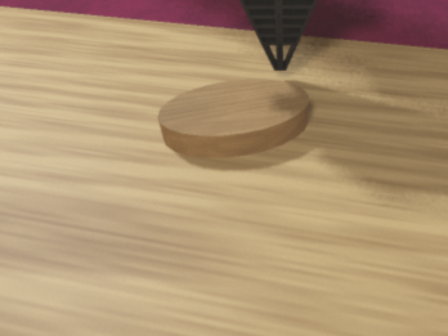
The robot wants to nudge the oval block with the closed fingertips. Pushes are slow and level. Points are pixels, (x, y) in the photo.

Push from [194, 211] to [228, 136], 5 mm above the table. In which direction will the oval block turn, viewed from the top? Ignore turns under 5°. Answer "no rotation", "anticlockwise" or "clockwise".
no rotation
